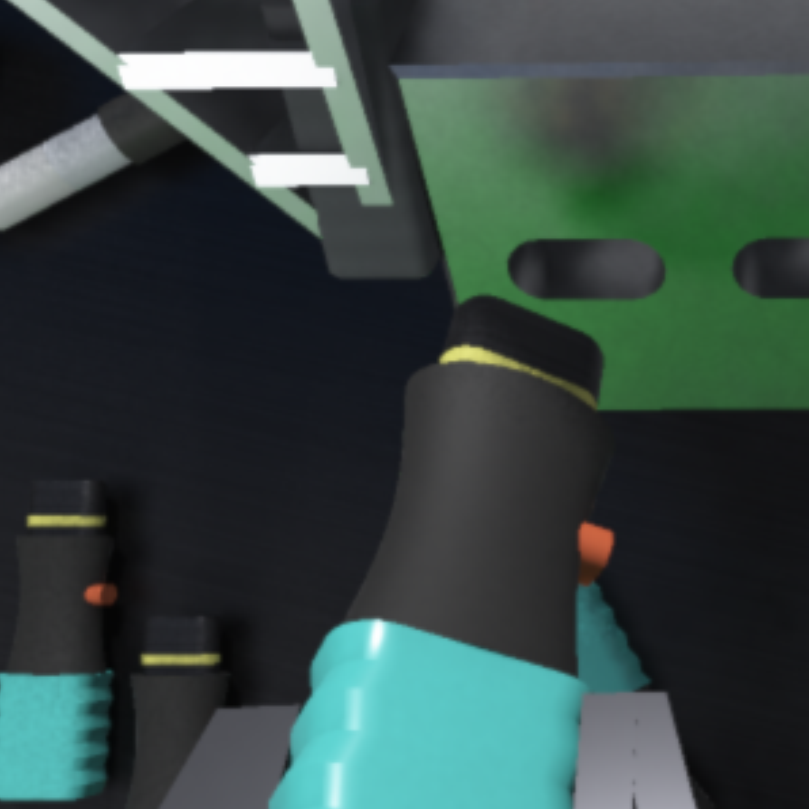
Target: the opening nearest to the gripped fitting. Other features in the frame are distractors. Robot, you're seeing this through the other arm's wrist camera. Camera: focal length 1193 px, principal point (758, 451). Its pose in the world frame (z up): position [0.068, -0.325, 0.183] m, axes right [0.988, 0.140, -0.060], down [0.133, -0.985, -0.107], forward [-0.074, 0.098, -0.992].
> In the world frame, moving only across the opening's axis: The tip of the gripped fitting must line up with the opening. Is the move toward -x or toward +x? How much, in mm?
+x, 2.5 mm
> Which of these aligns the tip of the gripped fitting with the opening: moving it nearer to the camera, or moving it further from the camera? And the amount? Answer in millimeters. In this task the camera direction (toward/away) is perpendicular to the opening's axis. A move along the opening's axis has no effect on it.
further, 2.6 mm
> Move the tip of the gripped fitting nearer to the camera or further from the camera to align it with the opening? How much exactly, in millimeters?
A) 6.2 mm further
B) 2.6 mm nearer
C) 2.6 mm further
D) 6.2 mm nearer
C
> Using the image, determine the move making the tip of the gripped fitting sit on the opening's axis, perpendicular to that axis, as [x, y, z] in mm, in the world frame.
[2.5, -1.7, -2.9]
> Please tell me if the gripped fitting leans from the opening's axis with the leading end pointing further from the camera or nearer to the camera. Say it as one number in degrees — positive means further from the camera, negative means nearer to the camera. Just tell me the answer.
0
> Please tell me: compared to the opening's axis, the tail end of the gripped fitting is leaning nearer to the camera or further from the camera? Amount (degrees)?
0°
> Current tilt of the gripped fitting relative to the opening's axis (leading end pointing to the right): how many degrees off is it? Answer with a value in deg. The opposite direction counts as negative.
0
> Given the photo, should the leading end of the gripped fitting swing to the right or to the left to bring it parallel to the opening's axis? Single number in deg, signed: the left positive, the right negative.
0
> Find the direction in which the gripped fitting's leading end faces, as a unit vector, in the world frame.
[-0.13, 0.80, -0.59]
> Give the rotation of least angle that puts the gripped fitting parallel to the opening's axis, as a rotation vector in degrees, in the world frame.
[0, 0, 0]
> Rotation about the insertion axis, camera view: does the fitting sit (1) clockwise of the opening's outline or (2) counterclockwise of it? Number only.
1
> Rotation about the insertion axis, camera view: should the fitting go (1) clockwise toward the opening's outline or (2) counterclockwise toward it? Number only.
2
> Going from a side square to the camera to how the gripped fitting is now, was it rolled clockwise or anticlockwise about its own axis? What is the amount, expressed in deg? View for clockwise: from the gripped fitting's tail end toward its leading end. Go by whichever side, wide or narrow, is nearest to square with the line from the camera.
clockwise, 13°
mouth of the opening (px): (586, 270)
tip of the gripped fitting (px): (530, 335)
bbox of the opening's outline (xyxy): [507, 238, 665, 300]
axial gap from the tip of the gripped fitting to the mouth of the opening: 11.6 mm
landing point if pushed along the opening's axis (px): (551, 236)
